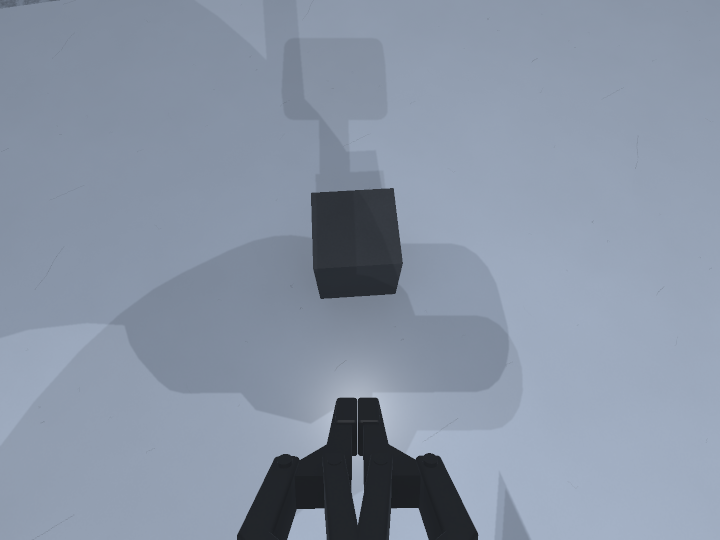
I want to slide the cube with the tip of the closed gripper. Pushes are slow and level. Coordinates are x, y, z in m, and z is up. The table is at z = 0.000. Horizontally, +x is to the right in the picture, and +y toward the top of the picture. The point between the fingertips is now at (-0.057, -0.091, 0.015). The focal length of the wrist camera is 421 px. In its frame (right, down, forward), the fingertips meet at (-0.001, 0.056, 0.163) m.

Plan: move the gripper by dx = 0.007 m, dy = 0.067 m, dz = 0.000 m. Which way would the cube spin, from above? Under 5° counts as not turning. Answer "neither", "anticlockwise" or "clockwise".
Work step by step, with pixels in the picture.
The push goes from (357, 414) to (374, 256).
In the picture, it goes mostly up.
The center of mass is at (355, 246).
The push's line passes right of the center of mass.
Pushing up, right of the center of mass, turns it counterclockwise.
Answer: anticlockwise
